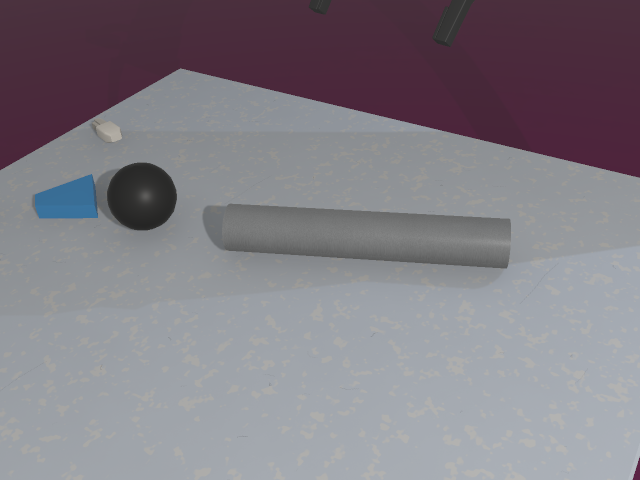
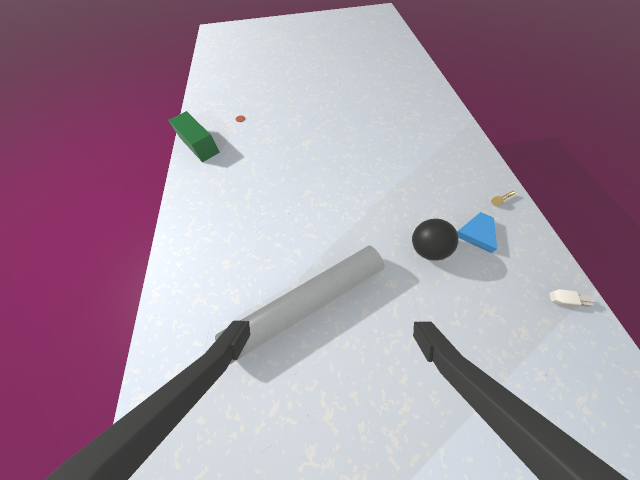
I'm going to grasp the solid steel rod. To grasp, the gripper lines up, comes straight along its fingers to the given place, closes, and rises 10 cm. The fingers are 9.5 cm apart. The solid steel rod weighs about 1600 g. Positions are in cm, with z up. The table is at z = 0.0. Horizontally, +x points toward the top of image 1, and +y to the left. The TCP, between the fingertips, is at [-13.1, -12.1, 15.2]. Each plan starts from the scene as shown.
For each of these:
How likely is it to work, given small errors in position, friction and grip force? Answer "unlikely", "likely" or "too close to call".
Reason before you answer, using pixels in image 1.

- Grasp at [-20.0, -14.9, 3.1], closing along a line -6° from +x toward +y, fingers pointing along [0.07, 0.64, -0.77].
Open fingertips: [421, 269] and [421, 189]
Their height above the table: 3.1 cm
Way in: clear.
The fingers overlap it by 1.0 cm from their tips.
They meet a corner or a slope.
That's too steep for friction to hold.
Answer: unlikely

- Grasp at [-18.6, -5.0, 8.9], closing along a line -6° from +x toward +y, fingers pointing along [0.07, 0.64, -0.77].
Open fingertips: [263, 188] and [285, 116]
Their height above the table: 8.9 cm
Way in: clear.
Between the pads: nothing. They close 6.7 cm short of it.
Answer: unlikely
